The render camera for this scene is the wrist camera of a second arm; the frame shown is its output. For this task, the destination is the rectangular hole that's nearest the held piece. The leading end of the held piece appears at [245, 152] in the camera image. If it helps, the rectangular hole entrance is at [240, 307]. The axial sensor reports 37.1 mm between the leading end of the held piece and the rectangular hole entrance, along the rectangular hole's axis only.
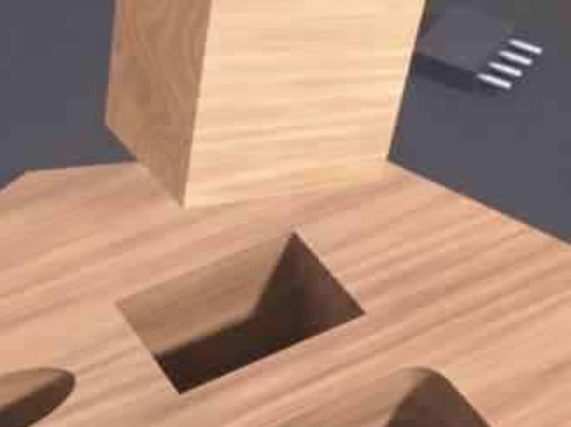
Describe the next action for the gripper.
Tilt the held piece's top 13° left and 9° closer to the camera, pivoting on its lower end. Shift the held piece 4.1 mm left and 2.2 mm closer to the camera. Then guide it straight in.
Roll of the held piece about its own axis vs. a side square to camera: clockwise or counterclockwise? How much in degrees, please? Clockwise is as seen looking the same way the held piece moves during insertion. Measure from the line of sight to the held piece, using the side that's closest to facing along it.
35° counterclockwise
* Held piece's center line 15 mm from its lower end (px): [258, 77]
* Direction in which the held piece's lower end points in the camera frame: [-0.24, 0.76, 0.60]
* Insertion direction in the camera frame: [-0.04, 0.65, 0.76]
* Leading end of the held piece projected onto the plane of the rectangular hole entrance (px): [259, 298]
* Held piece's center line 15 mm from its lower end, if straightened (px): [239, 83]
